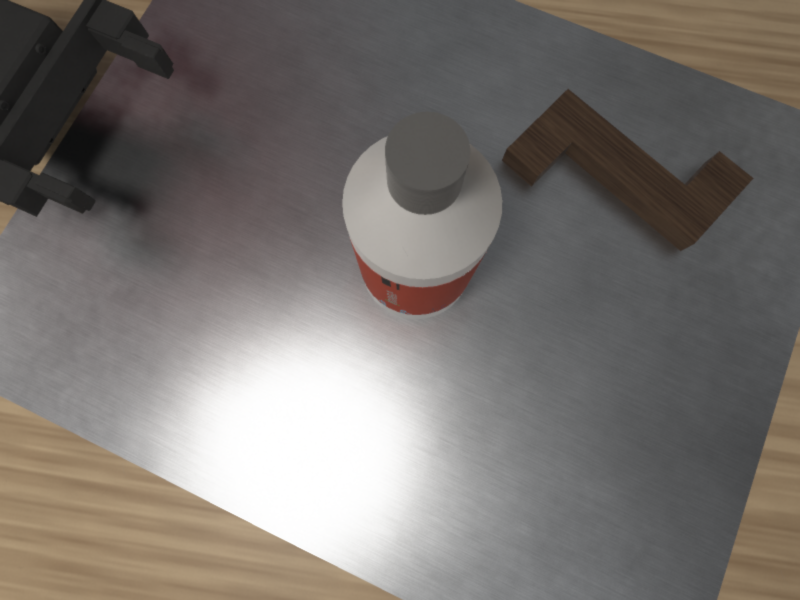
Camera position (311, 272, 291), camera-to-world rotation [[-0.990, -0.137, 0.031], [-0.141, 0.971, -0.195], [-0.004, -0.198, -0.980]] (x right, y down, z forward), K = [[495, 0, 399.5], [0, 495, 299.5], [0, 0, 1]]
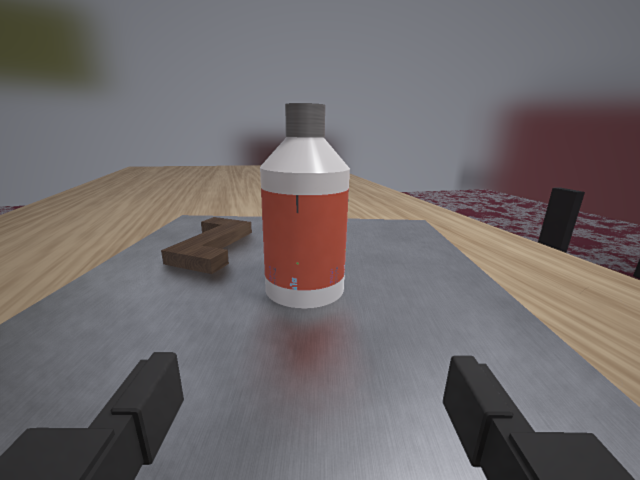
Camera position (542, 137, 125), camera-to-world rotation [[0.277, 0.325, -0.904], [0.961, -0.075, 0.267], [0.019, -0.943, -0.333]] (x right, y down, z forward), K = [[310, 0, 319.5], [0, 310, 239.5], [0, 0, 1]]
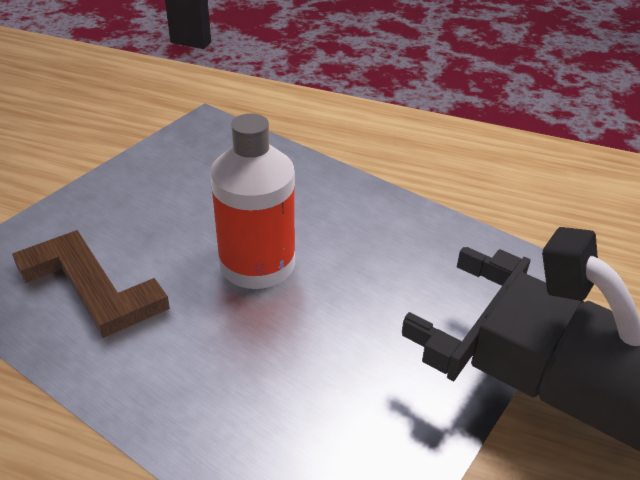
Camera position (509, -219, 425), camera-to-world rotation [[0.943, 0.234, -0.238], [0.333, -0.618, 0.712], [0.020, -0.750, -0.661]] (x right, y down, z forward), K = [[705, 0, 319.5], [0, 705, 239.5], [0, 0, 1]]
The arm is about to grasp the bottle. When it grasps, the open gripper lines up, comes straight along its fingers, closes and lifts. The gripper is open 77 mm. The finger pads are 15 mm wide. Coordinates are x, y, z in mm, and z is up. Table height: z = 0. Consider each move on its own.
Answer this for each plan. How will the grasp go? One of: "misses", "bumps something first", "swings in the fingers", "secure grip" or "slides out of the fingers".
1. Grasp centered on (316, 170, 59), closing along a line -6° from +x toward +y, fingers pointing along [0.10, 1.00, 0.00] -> slides out of the fingers
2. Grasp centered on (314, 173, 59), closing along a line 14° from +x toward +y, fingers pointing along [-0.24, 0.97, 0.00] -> slides out of the fingers
